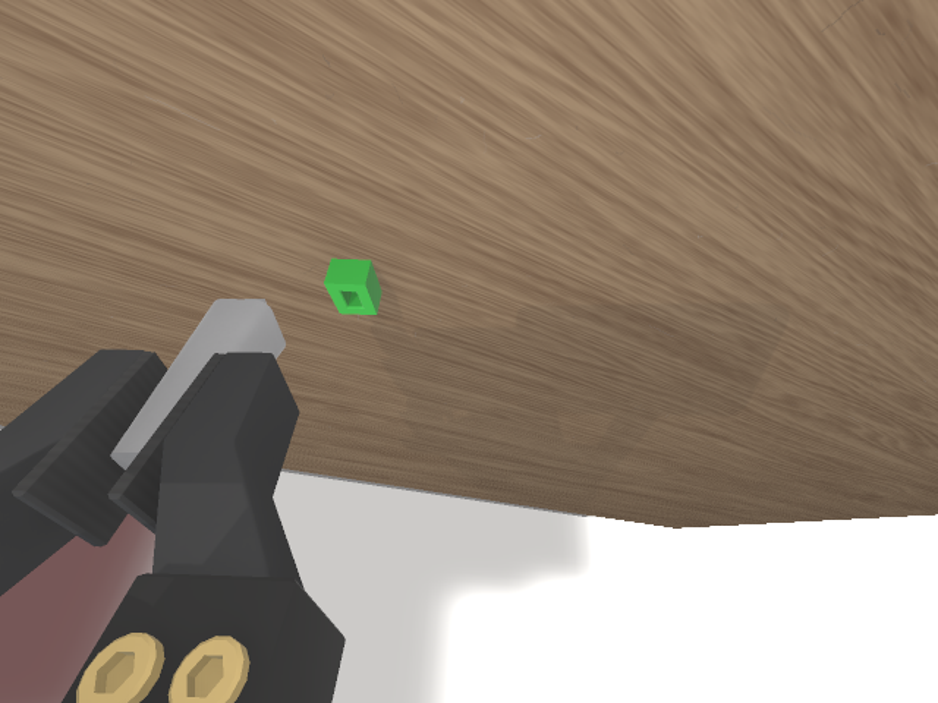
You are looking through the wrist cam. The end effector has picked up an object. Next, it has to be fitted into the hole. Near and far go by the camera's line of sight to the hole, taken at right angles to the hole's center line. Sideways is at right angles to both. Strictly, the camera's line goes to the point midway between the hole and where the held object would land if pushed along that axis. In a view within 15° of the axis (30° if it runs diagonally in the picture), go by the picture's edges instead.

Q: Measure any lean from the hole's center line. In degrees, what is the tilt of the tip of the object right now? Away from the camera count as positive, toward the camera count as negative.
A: +17°
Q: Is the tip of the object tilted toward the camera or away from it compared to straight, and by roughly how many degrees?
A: Away from the camera, 17°
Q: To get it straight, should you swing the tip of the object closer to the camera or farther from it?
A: closer
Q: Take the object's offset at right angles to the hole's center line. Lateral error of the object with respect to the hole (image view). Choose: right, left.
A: Left
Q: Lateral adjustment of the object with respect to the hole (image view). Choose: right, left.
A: Right
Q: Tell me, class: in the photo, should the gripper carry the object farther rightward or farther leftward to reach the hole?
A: It should carry it farther rightward.
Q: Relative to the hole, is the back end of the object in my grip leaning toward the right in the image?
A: No
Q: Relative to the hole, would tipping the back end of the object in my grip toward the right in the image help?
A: Yes
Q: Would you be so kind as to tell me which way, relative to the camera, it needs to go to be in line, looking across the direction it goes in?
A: Away from the camera
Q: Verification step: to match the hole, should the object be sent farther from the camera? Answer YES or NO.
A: YES
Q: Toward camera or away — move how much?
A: 13 mm away from the camera.
